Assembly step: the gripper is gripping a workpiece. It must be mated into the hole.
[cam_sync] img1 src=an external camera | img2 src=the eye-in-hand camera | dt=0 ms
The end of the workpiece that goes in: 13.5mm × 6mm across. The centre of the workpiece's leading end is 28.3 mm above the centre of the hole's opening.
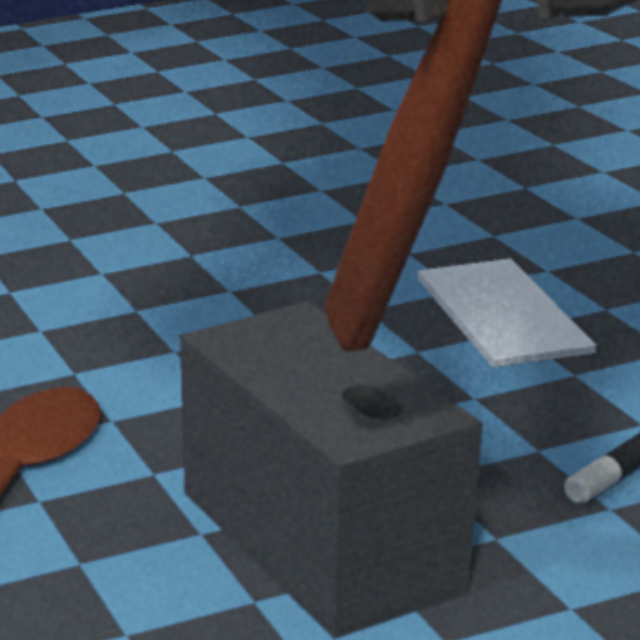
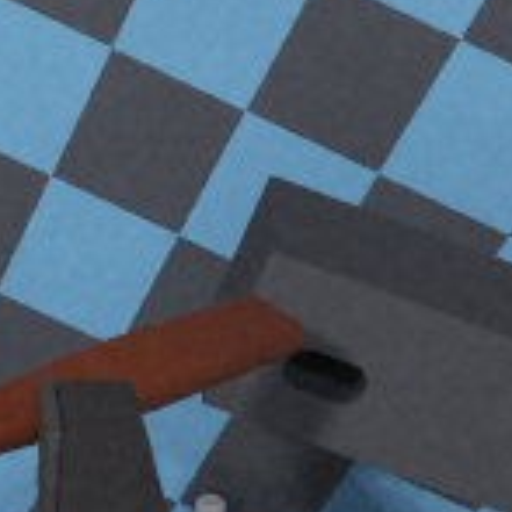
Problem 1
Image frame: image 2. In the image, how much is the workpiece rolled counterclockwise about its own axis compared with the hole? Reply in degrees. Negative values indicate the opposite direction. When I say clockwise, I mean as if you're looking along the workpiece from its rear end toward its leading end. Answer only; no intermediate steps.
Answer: -3

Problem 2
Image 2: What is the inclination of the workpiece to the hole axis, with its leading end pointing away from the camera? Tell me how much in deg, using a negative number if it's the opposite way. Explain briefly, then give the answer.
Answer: Leading end at (279, 320)
50 mm back along its center line: (130, 374)
If it were straight, that would be at (284, 473)
The difference has a component of 86.0 px towards the camera
At about 6.31 px/mm, that's 86.0 / 6.31 = 13.6 mm
Its rear end leans asin(13.6 / 50) = 16° that way, so its leading end points away from the camera
Answer: +16

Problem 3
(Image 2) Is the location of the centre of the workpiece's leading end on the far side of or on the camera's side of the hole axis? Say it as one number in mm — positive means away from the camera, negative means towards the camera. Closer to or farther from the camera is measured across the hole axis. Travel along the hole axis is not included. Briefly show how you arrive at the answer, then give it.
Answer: Image 2: leading end at (279, 320), hole at (324, 377)
Image 1: leading end at (343, 335), hole at (372, 401)
Let g be the gap along the axis, d the offset away from image 2's camera, and s the offset to the right in image 2
s ≈ -7.2 mm
In image 2 it looks -10.1 mm out along the axis: 0.46 g + 0.89 d + 0.03 s = -10.1
In image 1 it looks 12.6 mm out along the axis: 0.88 g + 0.42 d + 0.23 s = 12.6
Solving: g = 28.5 mm, d = -25.9 mm
Answer: -25.9

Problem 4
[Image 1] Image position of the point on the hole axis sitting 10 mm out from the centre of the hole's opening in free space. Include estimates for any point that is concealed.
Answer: (373, 359)

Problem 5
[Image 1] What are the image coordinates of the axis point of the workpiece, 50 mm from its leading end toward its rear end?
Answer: (415, 154)

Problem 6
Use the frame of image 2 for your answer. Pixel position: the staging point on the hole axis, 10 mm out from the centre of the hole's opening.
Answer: (326, 401)

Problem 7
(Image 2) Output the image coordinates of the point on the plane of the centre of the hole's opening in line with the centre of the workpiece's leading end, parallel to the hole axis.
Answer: (277, 257)

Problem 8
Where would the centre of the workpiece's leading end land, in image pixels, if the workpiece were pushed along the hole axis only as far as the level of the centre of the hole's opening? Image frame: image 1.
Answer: (339, 462)

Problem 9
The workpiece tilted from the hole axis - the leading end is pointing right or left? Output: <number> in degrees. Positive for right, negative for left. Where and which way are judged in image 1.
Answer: -13
